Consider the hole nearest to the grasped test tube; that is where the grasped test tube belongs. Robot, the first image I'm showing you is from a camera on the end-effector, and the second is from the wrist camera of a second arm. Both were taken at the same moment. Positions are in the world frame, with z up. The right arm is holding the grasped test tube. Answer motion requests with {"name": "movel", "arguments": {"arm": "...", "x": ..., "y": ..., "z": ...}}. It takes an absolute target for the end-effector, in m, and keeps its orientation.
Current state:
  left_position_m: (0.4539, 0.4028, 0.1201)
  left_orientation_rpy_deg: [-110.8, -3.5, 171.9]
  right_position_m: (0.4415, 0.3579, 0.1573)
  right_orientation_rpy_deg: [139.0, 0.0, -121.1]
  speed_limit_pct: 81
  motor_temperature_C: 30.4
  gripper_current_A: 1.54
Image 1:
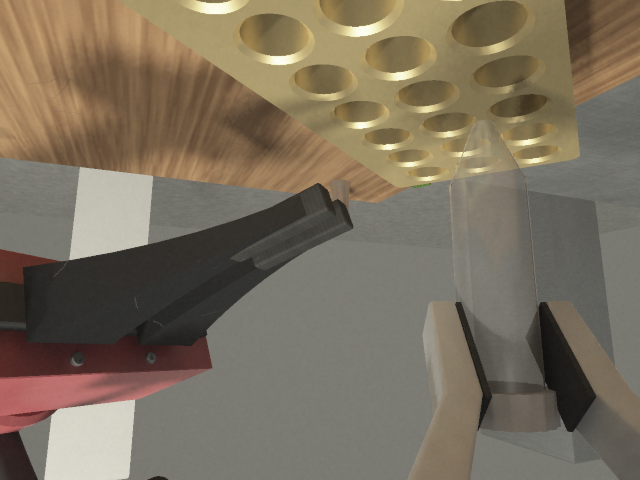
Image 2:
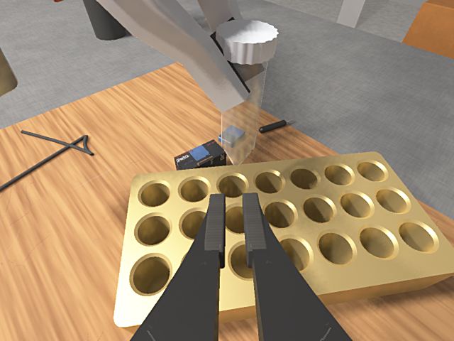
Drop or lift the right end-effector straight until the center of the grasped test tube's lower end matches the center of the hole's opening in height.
{"name": "movel", "arguments": {"arm": "right", "x": 0.4415, "y": 0.3579, "z": 0.1270}}
